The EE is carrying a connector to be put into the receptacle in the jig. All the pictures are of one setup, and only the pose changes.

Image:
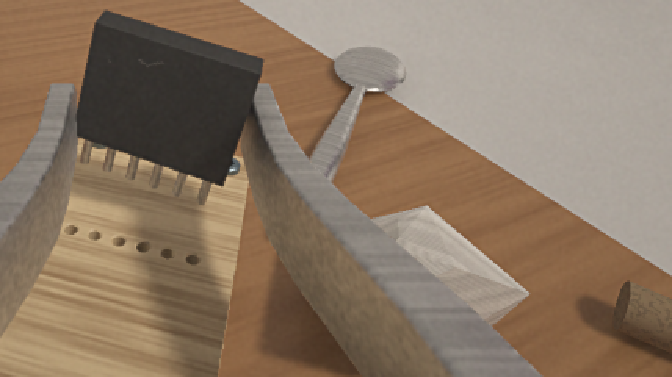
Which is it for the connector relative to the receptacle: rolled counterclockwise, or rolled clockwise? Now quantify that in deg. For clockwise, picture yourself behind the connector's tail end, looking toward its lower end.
0°
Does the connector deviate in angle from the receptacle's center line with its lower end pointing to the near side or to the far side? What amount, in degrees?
2° to the far side
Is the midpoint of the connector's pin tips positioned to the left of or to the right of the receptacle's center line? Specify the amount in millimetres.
1.4 mm right
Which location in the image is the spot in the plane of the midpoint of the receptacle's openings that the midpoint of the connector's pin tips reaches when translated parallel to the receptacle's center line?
(139, 216)
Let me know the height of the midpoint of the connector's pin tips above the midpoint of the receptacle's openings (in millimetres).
9.3

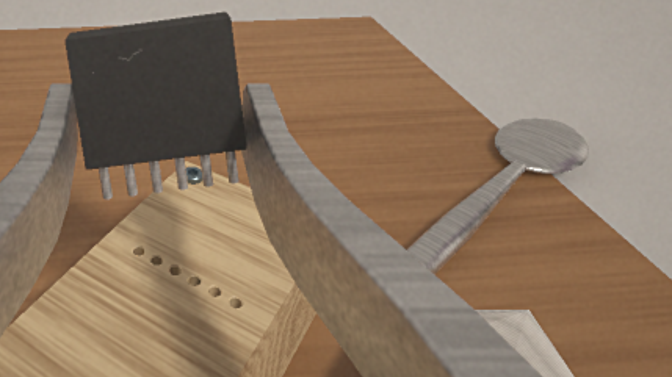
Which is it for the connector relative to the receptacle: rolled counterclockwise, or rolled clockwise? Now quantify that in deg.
36° counterclockwise
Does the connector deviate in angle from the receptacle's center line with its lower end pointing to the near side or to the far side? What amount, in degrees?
12° to the near side
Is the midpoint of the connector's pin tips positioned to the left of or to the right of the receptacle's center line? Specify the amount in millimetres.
3.5 mm left
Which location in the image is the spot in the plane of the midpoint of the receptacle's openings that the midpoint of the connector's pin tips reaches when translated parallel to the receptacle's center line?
(168, 293)
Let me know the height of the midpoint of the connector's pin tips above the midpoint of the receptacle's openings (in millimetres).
27.4

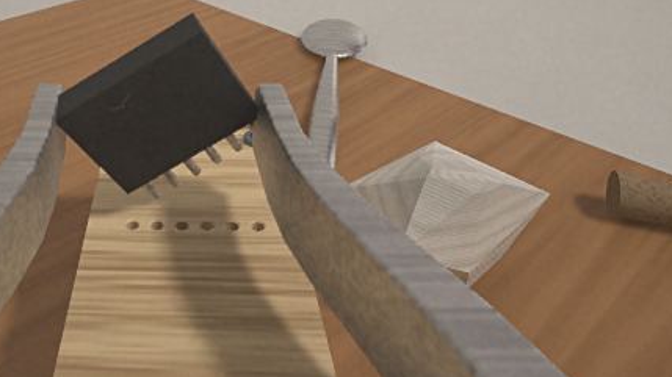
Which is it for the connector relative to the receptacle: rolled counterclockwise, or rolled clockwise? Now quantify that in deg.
11° counterclockwise
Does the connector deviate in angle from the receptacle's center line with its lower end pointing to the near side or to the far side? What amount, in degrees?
20° to the far side
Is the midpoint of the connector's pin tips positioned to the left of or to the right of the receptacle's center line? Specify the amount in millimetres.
2.9 mm right
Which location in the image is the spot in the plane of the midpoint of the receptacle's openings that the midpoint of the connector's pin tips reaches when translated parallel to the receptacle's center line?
(207, 200)
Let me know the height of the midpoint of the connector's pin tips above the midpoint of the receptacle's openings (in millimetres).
8.9

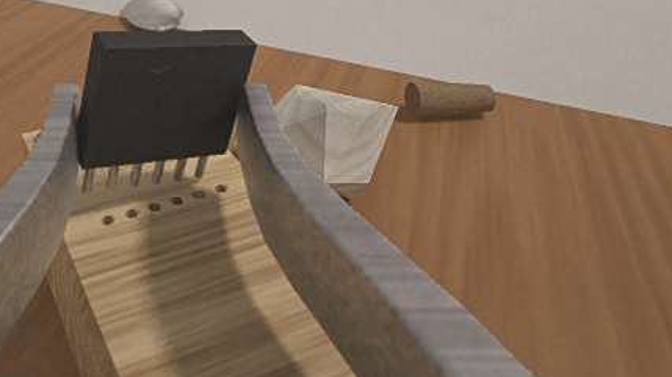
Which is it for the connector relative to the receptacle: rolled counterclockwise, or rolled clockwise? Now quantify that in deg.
0°
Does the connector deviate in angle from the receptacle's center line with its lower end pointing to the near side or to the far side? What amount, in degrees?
1° to the far side
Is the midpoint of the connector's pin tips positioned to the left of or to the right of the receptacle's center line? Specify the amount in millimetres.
4.4 mm left
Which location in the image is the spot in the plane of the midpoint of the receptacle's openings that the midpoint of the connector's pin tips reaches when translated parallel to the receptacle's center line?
(144, 195)
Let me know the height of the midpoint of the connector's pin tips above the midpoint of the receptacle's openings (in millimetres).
3.3

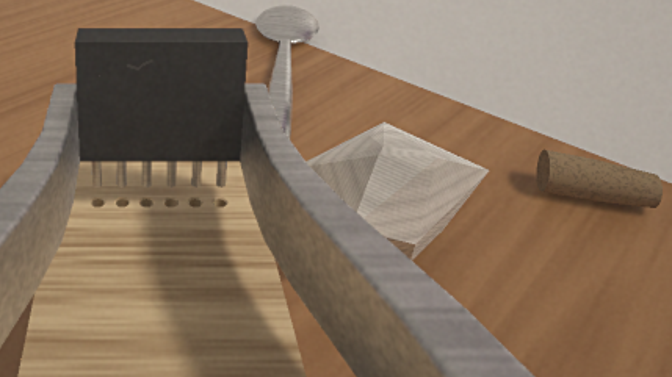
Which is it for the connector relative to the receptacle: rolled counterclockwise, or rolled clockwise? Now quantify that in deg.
0°
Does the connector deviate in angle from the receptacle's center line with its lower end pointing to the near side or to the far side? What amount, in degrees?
0°
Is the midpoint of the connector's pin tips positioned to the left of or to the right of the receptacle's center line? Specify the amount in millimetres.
0.0 mm
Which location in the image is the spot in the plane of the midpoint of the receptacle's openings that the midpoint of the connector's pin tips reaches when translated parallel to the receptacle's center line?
(158, 202)
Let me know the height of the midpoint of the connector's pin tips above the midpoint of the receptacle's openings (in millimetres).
4.5
